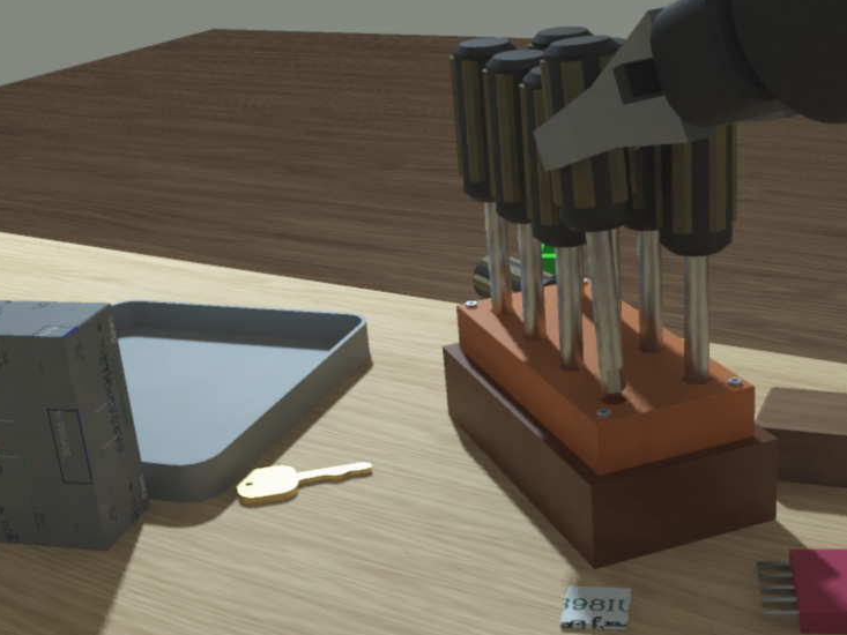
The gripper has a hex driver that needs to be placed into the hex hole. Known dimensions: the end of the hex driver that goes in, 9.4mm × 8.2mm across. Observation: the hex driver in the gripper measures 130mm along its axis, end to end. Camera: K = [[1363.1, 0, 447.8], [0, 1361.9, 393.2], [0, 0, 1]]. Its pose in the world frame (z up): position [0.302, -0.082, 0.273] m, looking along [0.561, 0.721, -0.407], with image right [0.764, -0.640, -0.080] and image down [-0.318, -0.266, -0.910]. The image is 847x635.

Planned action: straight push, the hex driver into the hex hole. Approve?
Not yet. Swing the hex driver's rear end 3° right and 3° closer to the camera, pivoting on its tip. Twist it 11° clockwise, as seen from its rear end. Then slide it straight in.
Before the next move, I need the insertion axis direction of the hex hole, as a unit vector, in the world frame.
[0.00, 0.00, -1.00]
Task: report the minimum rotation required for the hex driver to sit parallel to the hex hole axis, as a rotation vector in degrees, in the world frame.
[4, 0, 0]
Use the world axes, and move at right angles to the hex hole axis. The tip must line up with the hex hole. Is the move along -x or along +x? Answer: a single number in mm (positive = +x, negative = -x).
0
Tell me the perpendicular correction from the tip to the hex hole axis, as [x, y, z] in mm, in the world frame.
[0.0, 0.0, 0.0]
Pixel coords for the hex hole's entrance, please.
[614, 398]
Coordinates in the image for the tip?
[613, 390]
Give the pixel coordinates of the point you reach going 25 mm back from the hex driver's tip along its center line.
[607, 327]
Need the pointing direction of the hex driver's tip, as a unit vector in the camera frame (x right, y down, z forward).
[0.13, 0.93, 0.35]
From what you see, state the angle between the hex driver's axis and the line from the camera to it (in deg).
69
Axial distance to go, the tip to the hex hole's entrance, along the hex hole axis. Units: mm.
3 mm
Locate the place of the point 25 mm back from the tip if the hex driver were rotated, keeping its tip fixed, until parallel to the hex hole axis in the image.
[611, 328]
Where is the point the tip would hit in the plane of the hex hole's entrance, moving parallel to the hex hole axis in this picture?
[614, 398]
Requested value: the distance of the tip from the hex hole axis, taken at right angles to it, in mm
0
